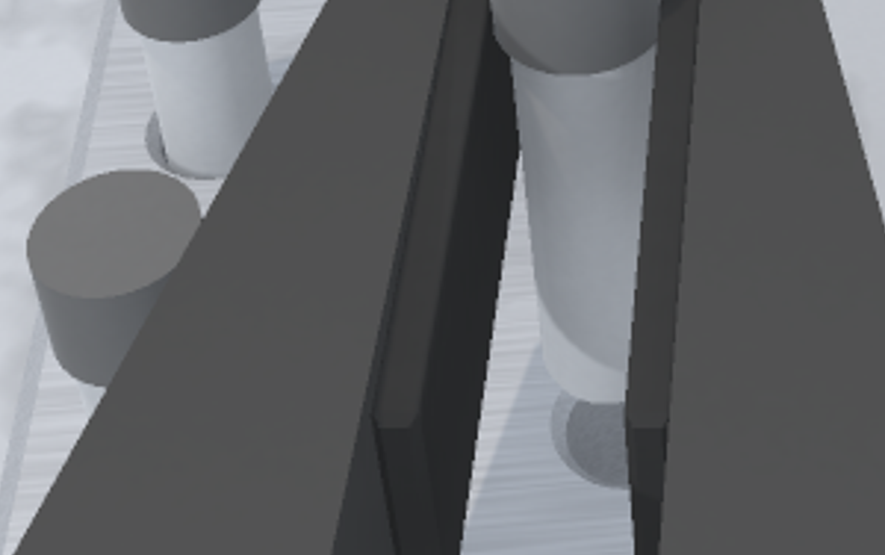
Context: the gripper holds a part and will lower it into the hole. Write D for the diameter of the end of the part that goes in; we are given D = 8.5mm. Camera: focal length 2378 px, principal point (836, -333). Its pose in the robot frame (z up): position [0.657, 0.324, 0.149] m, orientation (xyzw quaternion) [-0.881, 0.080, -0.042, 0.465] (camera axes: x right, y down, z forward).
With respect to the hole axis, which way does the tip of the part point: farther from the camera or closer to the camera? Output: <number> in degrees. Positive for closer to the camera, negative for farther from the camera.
-1
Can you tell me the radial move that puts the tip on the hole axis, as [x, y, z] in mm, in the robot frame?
[1.3, 0.1, 0.0]
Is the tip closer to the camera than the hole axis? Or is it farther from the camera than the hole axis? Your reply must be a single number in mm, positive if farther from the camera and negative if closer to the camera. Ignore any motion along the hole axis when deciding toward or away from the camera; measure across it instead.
-0.1
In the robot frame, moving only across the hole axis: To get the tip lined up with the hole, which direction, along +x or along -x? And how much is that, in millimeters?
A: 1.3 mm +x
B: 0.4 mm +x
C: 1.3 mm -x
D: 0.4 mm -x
A
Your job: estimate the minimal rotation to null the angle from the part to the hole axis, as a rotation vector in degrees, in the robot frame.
[-1, 0, 0]
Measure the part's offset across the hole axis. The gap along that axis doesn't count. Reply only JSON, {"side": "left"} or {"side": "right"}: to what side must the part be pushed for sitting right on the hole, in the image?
{"side": "right"}
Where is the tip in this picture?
(609, 354)
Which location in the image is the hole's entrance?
(633, 418)
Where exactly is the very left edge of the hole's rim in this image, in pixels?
(564, 426)
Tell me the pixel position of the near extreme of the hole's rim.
(638, 476)
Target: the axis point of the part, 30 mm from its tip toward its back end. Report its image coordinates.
(581, 12)
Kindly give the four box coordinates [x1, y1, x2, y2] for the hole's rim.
[565, 363, 702, 476]
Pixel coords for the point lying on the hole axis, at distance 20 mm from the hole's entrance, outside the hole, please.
(618, 208)
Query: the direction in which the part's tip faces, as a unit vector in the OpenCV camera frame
[0.00, 0.82, 0.57]
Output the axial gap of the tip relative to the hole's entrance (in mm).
6.8 mm
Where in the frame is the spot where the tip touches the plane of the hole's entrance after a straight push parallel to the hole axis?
(615, 422)
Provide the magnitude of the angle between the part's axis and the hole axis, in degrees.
1°
